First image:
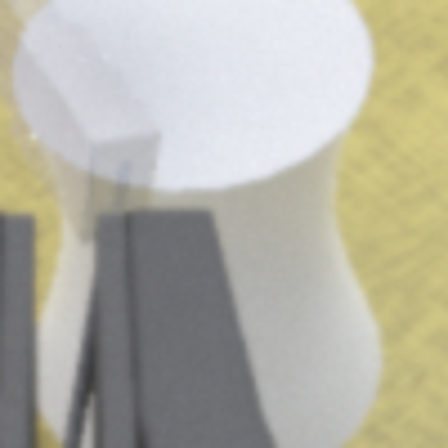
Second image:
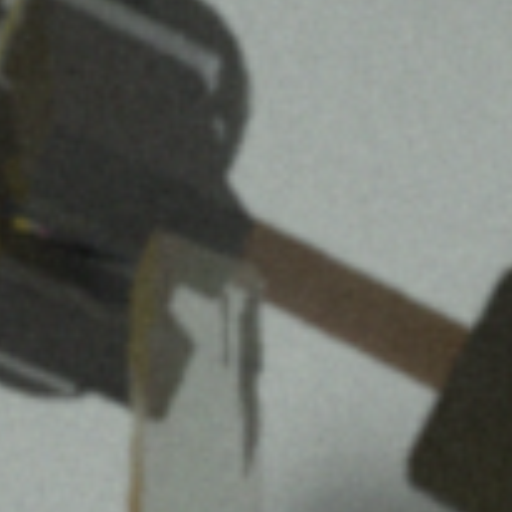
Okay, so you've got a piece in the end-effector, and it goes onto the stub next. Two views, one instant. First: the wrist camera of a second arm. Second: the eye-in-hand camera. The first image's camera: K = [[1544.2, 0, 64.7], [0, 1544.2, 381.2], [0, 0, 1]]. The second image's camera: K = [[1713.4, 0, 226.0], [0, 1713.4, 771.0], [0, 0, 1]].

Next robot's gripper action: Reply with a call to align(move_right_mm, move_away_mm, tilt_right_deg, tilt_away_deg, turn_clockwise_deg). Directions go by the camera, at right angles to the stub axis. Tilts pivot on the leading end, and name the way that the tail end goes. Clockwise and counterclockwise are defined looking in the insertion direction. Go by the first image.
align(-0.4, 8.4, 30, -1, 5)
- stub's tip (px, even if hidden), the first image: (100, 287)
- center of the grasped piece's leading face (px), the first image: (121, 190)
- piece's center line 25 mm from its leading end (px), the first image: (15, 35)
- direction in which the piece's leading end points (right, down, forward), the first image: [0.39, 0.67, -0.63]
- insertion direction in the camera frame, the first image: [-0.13, 0.70, -0.71]
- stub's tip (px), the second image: (109, 250)
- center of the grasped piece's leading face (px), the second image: (196, 274)
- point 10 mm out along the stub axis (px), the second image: (125, 252)
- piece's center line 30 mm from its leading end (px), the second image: (196, 453)
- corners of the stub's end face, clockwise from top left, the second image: (85, 233), (137, 258), (133, 266), (82, 242)
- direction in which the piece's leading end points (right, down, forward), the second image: [-0.01, -0.72, 0.69]
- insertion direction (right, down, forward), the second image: [-0.21, -0.30, 0.93]
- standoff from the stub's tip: 3.4 mm
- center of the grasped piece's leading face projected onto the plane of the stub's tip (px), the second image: (189, 273)
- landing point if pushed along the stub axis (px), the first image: (117, 214)
